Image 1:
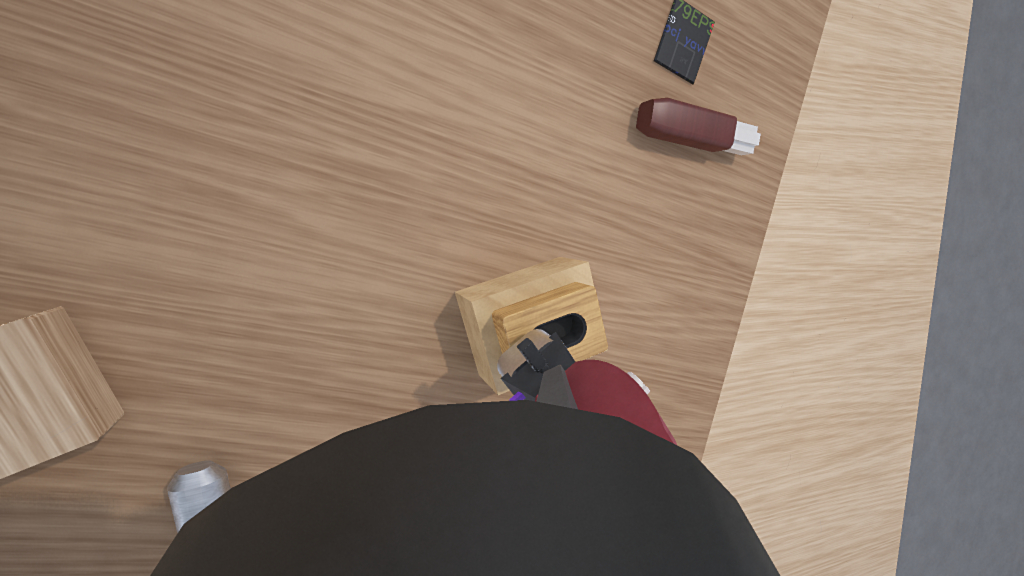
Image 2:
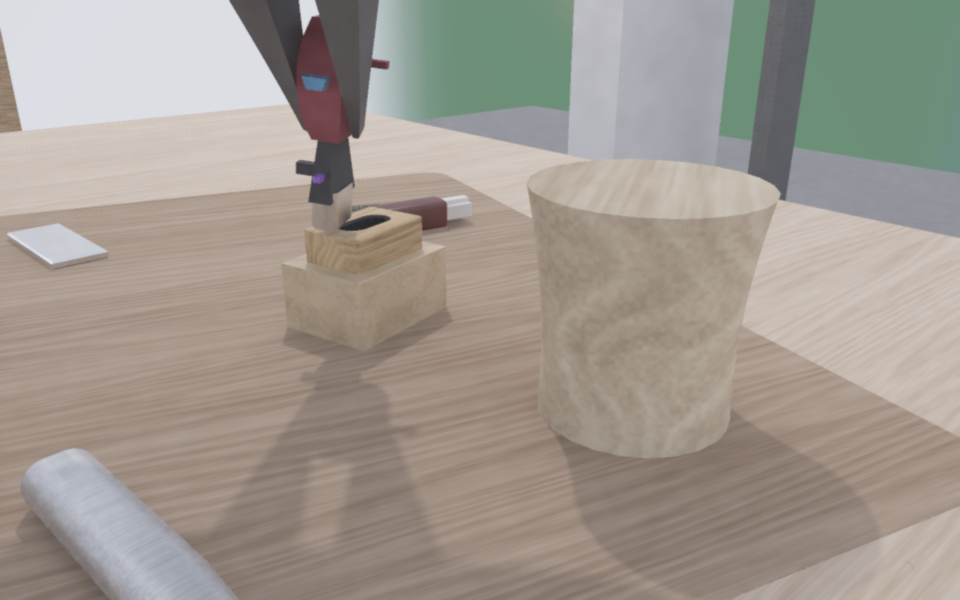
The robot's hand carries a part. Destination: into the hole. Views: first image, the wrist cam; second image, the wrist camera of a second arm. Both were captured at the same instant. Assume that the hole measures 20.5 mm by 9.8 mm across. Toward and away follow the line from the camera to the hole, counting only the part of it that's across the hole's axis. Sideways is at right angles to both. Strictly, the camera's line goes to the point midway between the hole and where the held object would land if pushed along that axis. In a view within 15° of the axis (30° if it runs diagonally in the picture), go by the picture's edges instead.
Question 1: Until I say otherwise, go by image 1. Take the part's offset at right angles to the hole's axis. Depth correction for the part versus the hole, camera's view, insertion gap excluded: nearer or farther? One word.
farther

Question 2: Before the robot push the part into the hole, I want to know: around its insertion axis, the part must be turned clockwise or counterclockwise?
Clockwise

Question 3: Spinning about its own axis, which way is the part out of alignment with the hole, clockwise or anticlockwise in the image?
It's out anticlockwise.

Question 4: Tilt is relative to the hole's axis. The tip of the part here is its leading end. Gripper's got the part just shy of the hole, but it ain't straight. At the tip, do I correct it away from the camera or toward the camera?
Away

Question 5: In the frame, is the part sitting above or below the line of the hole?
Below

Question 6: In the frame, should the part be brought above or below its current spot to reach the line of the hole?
Above

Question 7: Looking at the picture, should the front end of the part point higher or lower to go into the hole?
lower

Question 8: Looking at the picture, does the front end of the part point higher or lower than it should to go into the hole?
higher
